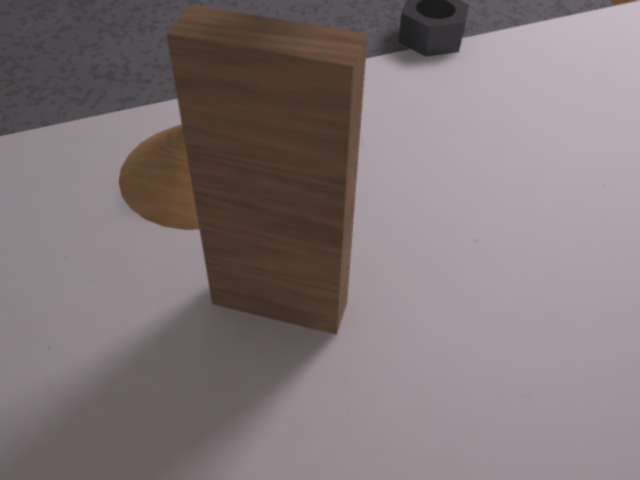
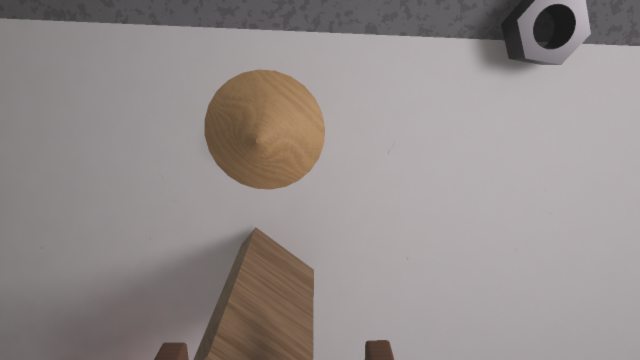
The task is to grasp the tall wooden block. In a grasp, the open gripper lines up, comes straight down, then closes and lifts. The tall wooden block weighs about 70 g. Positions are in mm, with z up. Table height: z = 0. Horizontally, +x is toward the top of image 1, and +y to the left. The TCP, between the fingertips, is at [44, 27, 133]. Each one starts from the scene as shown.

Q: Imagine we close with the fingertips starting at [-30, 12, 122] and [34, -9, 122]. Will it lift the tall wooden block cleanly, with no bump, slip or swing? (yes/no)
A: yes

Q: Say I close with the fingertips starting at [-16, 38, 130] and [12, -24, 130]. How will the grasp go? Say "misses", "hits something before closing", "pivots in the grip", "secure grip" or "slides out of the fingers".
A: misses

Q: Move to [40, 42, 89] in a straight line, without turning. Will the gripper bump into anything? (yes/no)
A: no

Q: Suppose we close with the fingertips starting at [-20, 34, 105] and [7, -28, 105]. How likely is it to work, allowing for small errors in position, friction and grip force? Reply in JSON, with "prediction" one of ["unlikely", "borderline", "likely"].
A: {"prediction": "unlikely"}

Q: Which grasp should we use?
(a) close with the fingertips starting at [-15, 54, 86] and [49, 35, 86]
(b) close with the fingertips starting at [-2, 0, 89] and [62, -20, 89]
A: (a)

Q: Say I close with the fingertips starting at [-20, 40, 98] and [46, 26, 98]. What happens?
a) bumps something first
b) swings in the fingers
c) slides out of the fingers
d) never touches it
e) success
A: e

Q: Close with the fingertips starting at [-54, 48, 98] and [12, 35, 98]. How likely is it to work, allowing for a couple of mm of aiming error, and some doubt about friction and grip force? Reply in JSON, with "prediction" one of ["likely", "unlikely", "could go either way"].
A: {"prediction": "unlikely"}

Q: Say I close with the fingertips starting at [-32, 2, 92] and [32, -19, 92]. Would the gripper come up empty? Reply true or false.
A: true

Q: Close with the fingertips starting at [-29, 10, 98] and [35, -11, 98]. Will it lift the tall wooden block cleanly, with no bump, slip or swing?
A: Yes

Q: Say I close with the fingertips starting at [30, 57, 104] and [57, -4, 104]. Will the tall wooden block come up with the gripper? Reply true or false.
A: false

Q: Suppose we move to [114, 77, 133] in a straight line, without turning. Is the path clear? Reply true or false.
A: true

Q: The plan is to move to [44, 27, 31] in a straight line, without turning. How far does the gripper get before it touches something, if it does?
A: About 67 mm

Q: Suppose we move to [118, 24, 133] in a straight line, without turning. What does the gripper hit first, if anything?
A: Nothing
